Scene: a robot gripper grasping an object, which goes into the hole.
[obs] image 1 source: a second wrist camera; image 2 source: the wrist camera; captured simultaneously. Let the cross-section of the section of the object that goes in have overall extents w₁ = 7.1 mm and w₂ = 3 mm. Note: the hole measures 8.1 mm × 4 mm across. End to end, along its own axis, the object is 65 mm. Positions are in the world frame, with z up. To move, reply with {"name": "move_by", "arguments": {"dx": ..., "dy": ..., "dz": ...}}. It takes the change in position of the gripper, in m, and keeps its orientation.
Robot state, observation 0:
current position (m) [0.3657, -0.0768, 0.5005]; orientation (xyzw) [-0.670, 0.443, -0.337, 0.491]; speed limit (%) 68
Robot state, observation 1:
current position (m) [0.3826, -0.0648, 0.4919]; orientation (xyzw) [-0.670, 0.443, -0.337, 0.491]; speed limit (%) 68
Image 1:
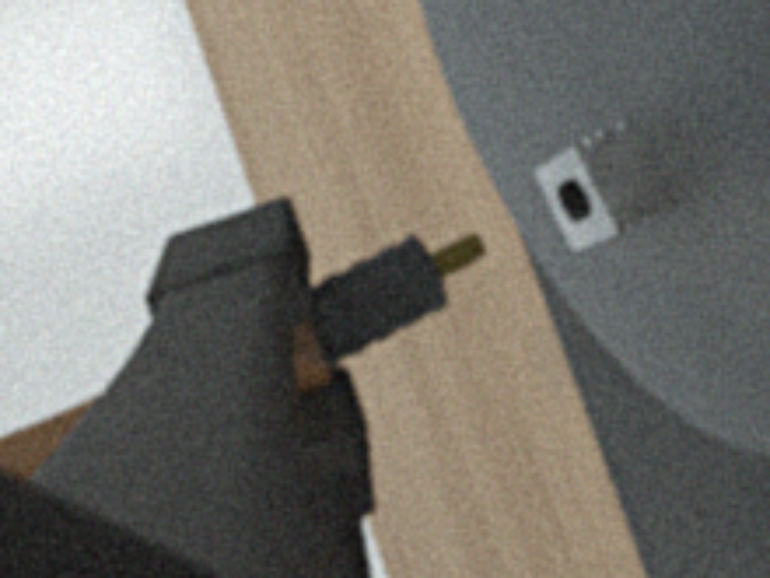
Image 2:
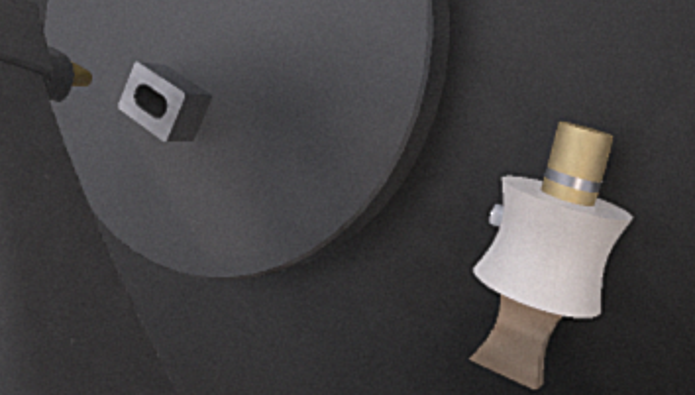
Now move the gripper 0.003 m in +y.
{"name": "move_by", "arguments": {"dx": 0.0000, "dy": 0.0030, "dz": 0.0000}}
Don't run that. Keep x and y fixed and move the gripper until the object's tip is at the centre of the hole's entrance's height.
{"name": "move_by", "arguments": {"dx": 0.0000, "dy": 0.0000, "dz": -0.0099}}
